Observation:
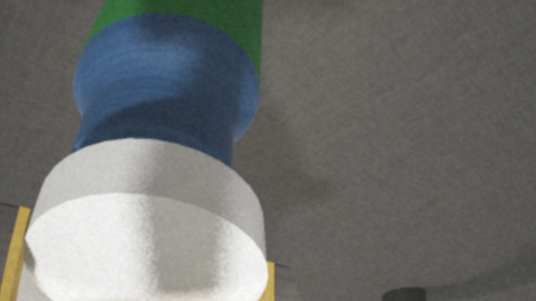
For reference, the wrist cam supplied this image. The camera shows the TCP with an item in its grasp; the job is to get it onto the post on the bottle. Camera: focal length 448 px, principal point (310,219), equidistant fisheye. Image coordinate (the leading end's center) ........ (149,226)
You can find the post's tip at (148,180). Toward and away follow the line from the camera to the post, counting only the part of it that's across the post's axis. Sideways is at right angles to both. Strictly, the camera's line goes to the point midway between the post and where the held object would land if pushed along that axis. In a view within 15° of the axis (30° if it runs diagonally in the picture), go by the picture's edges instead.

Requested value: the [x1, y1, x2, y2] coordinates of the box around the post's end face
[71, 129, 227, 219]

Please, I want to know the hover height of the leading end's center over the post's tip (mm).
19.5

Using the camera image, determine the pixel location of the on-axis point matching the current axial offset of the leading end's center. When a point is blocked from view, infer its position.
(138,252)

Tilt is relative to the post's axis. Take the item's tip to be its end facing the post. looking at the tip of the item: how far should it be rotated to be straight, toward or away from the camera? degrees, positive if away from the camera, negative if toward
-11°

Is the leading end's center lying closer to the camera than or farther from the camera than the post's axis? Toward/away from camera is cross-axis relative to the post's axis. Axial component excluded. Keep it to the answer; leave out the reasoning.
closer

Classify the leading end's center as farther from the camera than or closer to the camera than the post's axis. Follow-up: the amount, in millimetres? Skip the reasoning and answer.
13.6 mm closer

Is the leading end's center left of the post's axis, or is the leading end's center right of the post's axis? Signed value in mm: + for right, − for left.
+1.7
